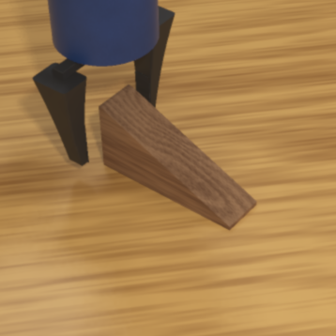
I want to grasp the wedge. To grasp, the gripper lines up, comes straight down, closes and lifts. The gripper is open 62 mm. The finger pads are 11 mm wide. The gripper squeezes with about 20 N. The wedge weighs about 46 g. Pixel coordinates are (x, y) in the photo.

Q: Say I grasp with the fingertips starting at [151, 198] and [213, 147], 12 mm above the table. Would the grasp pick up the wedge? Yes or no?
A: Yes
